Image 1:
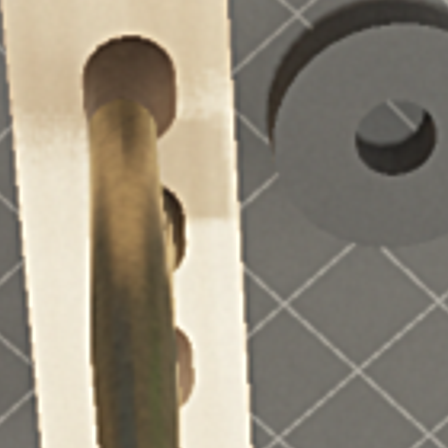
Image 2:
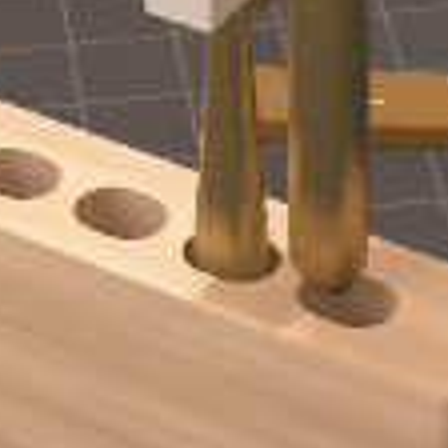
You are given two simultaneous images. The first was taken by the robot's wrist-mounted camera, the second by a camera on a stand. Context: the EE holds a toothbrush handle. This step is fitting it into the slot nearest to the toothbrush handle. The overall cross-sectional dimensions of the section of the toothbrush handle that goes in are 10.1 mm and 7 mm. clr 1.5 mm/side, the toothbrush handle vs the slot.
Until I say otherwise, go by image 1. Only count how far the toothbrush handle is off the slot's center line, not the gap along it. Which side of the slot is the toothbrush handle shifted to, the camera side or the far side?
The far side, 3.5 mm.
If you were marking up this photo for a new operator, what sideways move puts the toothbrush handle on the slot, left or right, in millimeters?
Right, 1.1 mm
